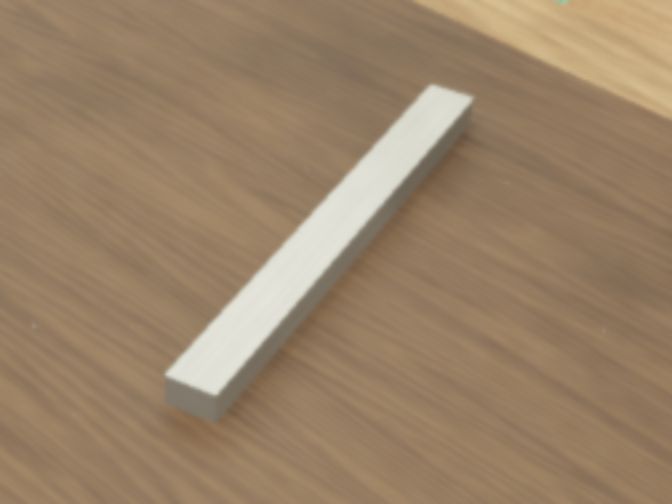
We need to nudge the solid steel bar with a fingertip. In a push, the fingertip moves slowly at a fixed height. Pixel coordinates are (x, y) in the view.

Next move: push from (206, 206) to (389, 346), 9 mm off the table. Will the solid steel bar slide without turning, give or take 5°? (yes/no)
no
